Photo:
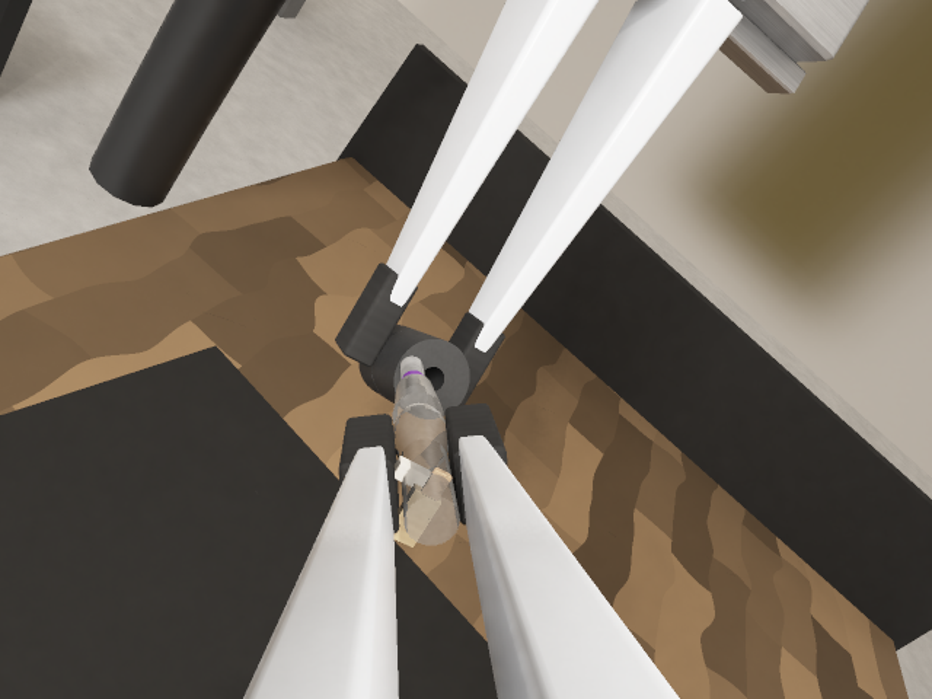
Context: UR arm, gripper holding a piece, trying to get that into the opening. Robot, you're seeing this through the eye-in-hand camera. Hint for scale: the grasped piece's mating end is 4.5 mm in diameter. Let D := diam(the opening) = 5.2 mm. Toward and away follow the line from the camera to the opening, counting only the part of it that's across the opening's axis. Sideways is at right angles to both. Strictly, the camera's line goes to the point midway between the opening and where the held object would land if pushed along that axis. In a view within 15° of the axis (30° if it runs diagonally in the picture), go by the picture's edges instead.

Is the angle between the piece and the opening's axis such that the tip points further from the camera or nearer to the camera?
Further
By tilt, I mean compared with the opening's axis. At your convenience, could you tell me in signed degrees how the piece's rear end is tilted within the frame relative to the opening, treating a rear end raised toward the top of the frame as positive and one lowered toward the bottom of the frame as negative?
-16°
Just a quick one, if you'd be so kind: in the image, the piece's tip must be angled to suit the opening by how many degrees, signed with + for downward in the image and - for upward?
+16°
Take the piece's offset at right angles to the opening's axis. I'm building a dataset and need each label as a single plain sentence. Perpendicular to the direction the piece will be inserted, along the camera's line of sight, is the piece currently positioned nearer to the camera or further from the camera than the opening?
It is positioned nearer to the camera.
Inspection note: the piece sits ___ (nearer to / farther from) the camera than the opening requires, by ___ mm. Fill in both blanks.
Nearer to, 6.1 mm
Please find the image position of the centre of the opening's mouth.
[432, 379]
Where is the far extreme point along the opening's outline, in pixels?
[443, 384]
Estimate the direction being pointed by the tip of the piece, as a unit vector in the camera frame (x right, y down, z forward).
[-0.11, -0.31, 0.94]
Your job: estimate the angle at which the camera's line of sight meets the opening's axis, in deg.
25 degrees
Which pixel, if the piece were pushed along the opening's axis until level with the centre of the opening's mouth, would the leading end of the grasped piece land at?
[408, 365]
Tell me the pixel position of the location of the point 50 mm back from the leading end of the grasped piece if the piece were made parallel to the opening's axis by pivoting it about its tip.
[536, 426]
